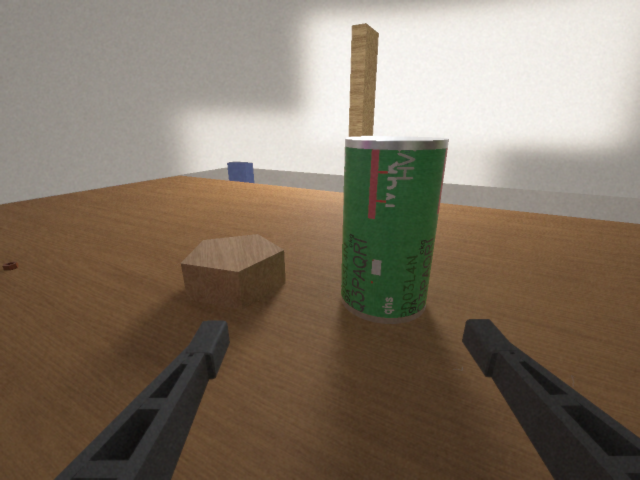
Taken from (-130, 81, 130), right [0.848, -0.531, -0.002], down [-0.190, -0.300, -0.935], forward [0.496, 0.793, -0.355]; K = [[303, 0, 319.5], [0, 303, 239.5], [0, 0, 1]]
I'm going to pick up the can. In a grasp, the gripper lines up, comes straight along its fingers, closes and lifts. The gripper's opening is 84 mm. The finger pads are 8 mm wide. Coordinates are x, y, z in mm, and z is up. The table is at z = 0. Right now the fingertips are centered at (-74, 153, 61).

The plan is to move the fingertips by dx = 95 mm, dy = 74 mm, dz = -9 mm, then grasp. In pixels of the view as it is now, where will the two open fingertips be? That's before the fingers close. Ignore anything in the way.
(332, 241) and (449, 241)

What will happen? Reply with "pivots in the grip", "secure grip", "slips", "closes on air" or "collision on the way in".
secure grip
